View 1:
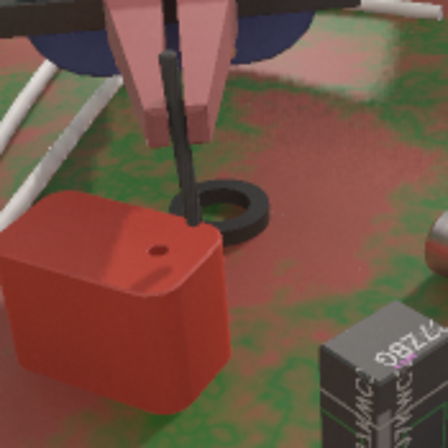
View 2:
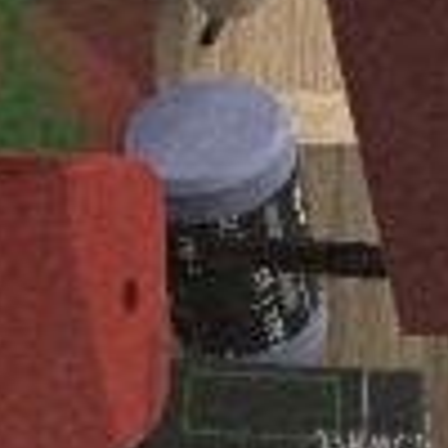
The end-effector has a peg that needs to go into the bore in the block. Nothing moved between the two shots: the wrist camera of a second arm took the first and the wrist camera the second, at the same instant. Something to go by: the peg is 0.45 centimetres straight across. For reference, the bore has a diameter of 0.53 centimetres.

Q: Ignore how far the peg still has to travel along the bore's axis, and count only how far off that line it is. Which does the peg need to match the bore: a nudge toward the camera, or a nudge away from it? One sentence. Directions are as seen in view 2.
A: It needs a nudge toward the camera.
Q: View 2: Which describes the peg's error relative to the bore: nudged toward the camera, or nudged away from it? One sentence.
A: It's nudged away from the camera.
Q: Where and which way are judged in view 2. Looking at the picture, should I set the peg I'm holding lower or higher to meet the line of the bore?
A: lower
